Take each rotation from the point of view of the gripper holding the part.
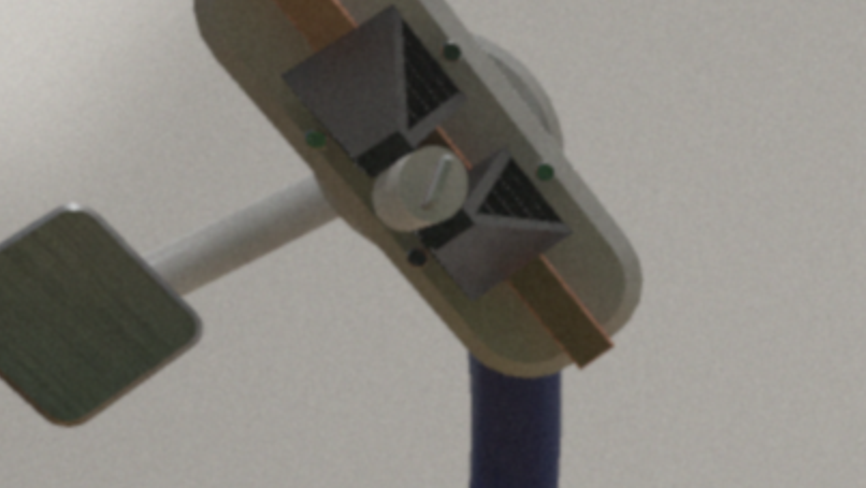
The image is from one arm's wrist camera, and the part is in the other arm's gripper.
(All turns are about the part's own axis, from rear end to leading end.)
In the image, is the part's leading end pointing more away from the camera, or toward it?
Toward
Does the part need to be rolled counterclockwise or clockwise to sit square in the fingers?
Counterclockwise
